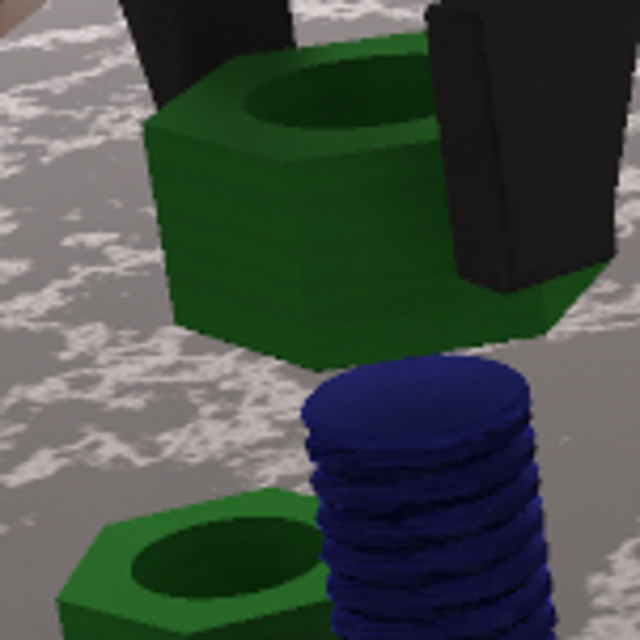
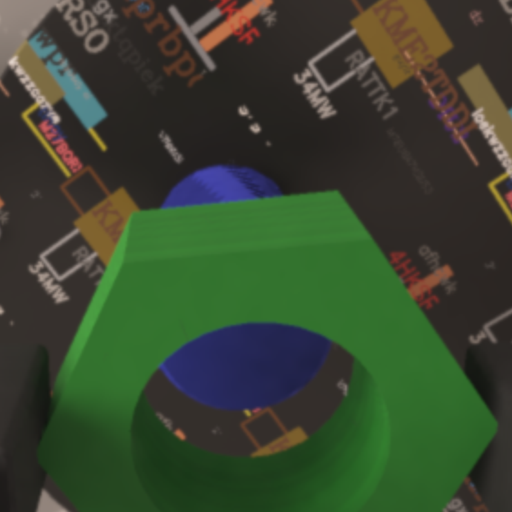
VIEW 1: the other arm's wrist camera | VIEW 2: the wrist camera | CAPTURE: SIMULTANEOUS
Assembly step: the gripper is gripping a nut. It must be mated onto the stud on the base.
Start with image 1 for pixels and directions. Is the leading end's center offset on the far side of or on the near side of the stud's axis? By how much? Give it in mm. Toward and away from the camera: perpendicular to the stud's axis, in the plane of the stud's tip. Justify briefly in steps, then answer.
Image 1: leading end at [399, 292], stud at [414, 392]
Image 2: leading end at [244, 362], stud at [241, 330]
Let g be the gap along the axis, d the offset away from image 1's camera, and s the offset to the right in image 1
s ≈ -0.2 mm
In image 1 it looks 10.0 mm out along the axis: 0.94 g + 0.35 d = 10.0
In image 2 it looks 3.7 mm out along the axis: 0.35 g - 0.63 d - 0.69 s = 3.7
Solving: g = 10.6 mm, d = 0.2 mm
Answer: 0.2 mm to the far side

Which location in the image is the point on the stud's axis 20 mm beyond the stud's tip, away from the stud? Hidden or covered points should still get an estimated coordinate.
[388, 201]

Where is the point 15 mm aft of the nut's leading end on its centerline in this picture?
[379, 145]

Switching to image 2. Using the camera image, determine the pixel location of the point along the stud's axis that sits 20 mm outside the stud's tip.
[252, 395]

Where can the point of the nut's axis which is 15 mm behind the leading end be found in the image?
[253, 417]

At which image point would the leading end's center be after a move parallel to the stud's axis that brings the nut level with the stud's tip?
[239, 330]

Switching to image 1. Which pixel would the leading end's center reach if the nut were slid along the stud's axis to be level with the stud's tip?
[412, 392]
